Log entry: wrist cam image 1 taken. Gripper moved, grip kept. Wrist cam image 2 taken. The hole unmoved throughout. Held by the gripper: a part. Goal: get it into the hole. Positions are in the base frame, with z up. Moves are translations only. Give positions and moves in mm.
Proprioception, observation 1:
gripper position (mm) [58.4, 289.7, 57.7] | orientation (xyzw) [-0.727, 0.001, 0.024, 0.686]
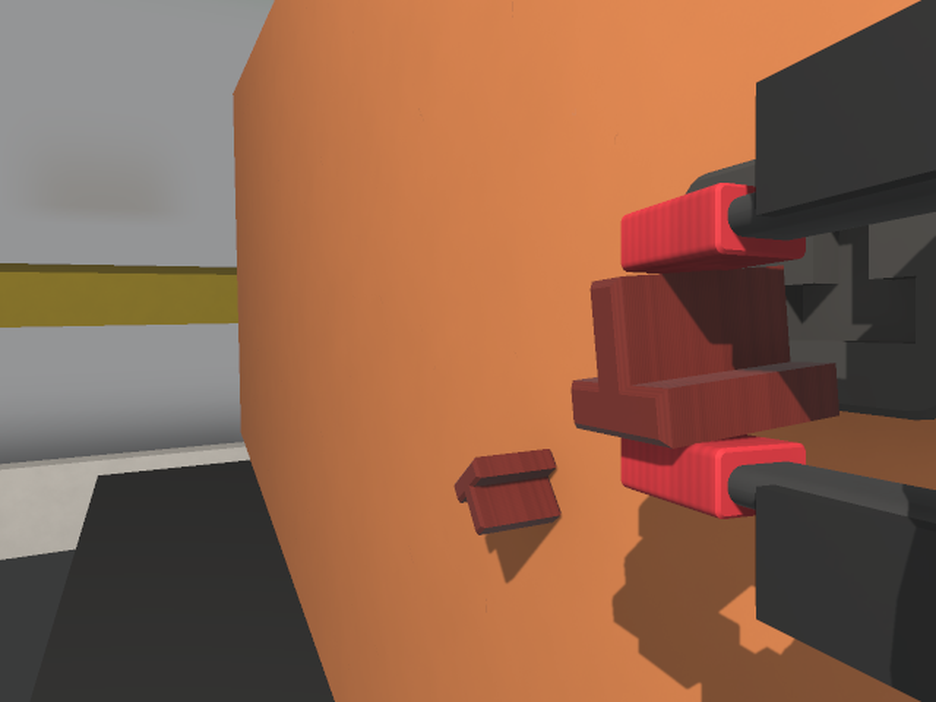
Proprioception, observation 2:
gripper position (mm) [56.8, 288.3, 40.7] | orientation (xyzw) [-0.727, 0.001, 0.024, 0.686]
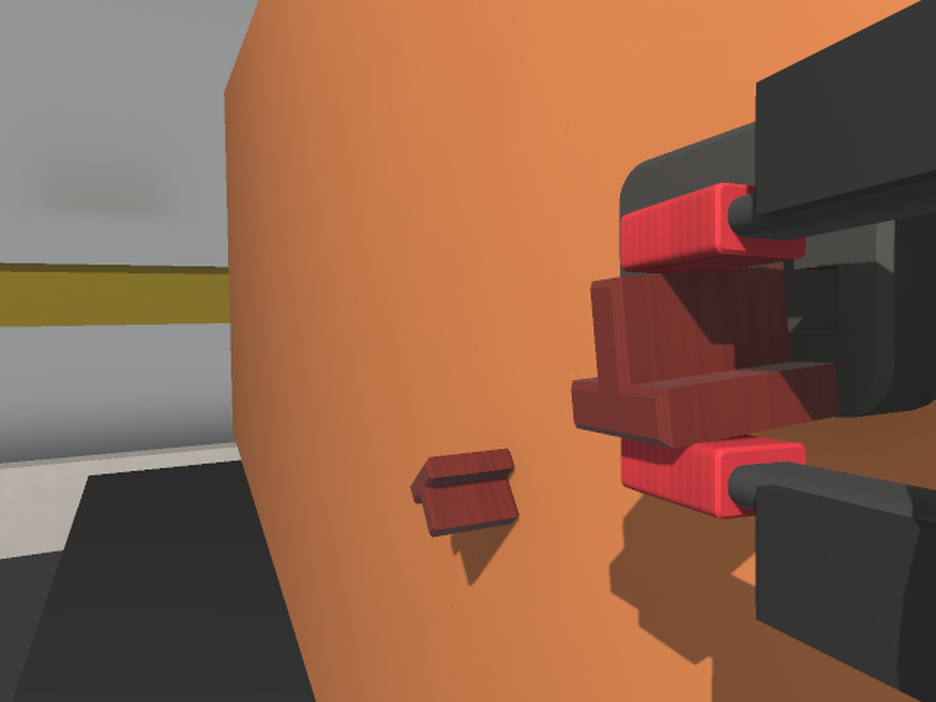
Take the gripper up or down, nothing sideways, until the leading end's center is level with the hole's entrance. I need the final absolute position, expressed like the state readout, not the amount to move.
[56.8, 288.3, 36.5]

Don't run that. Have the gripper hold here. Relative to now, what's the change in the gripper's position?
[0.0, 0.0, 0.0]
